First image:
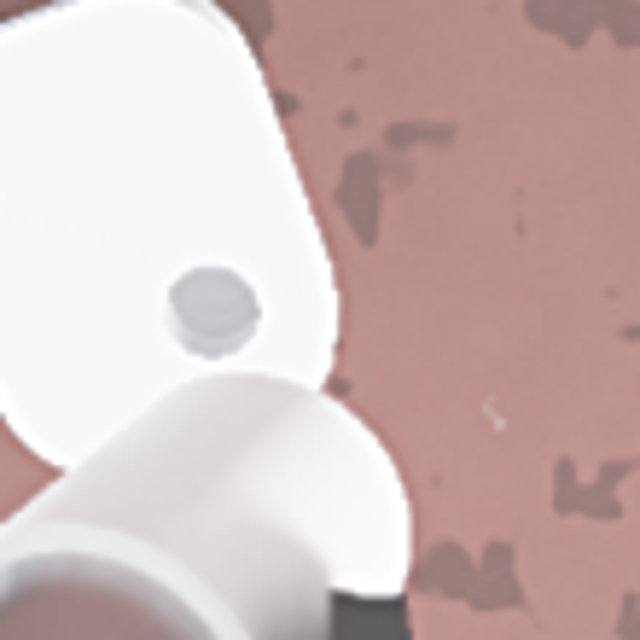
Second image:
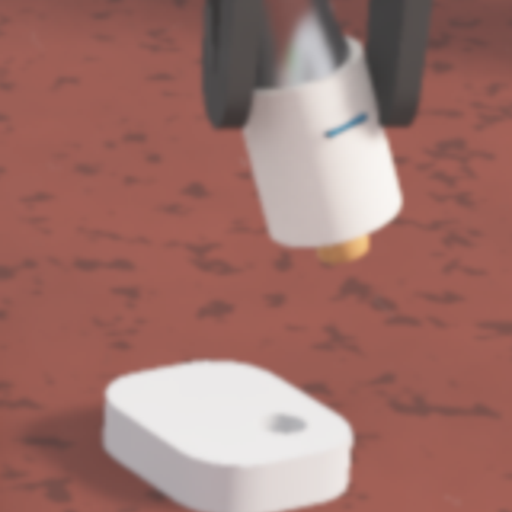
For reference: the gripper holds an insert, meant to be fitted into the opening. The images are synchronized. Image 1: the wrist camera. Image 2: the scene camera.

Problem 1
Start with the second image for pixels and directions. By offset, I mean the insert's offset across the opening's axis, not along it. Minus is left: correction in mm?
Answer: -7 mm
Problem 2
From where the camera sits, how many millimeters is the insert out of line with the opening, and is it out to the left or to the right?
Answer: 7 mm, to the right
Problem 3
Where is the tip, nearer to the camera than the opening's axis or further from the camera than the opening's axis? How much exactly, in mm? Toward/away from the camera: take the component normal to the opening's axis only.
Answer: Nearer, 1 mm
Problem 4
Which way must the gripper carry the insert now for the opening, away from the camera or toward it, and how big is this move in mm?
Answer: Away from the camera, 1 mm.
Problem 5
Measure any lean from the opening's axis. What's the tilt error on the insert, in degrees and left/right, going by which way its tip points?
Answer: 17° right
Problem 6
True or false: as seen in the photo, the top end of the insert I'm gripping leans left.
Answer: True
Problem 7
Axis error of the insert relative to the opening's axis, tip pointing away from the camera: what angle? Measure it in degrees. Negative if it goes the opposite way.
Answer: 5
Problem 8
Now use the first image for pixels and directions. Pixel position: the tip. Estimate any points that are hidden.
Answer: [288, 485]
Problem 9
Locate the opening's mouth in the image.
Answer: [211, 312]
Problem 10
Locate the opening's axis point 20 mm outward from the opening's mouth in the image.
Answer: [195, 396]
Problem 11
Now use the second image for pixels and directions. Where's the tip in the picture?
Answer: [343, 251]
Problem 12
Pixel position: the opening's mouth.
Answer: [282, 423]
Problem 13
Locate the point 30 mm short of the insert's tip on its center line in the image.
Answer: [297, 70]
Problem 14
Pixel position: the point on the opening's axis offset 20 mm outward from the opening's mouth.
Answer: [291, 299]
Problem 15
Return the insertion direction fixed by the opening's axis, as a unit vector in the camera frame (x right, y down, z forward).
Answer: [-0.07, 0.98, 0.16]
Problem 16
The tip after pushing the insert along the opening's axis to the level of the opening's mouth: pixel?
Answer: [330, 430]
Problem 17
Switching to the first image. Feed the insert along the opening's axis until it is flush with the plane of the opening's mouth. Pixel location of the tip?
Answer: [294, 350]
